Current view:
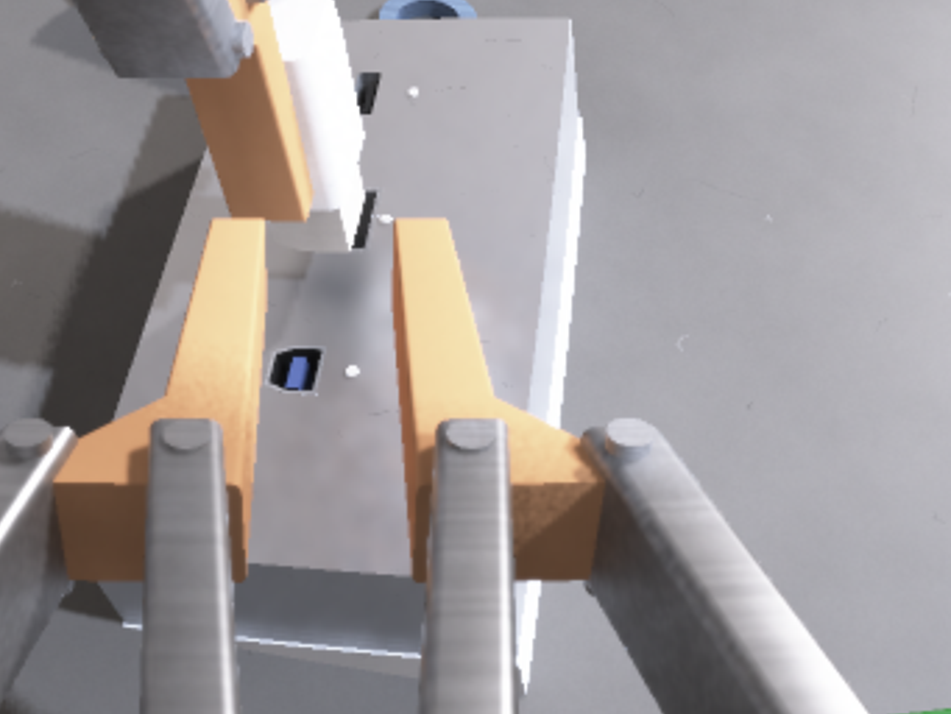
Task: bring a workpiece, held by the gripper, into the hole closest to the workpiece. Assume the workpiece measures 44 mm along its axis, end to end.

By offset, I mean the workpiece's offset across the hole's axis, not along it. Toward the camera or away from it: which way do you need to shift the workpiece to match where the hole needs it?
Away
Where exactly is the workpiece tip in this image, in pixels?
(319, 224)
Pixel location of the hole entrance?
(332, 218)
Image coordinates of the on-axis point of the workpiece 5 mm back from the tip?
(313, 203)
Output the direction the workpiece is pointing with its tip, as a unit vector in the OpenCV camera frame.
[0.18, 0.67, 0.72]
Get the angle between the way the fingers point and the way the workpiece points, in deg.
3.3 deg
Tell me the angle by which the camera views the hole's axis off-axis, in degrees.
44.6 deg
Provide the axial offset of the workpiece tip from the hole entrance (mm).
7.8 mm
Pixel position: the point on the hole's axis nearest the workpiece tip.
(325, 189)
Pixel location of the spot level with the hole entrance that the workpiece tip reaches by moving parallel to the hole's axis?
(327, 253)
